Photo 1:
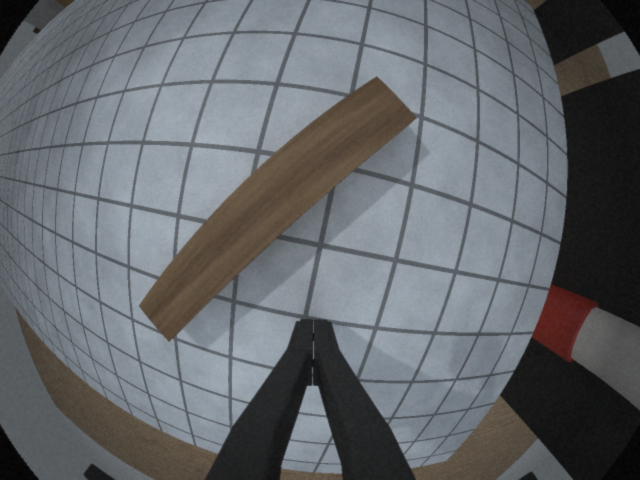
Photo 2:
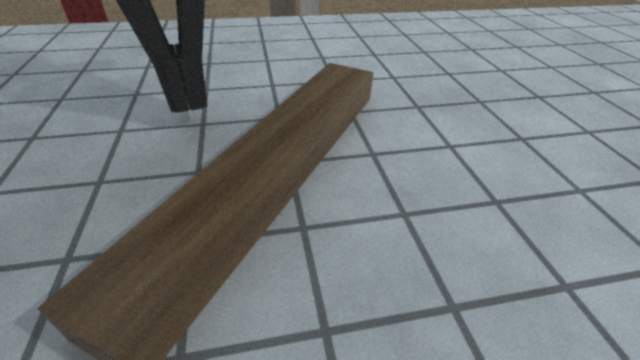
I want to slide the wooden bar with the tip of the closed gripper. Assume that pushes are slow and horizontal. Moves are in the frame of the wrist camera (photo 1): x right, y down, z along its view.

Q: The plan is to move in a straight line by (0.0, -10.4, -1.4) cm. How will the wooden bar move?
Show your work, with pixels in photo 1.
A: The push goes from (313, 336) to (313, 149).
In photo 1, it goes mostly up.
The center of mass is at (255, 217).
The push's line passes right of the center of mass.
Pushing up, right of the center of mass, turns it counterclockwise.
Answer: It slides, and turns counterclockwise by about 20° (seen from above).

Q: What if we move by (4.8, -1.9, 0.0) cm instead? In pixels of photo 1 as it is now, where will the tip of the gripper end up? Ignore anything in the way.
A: (394, 303)

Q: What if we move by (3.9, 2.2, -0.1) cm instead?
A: (375, 367)

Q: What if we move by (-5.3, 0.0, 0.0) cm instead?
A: (229, 332)
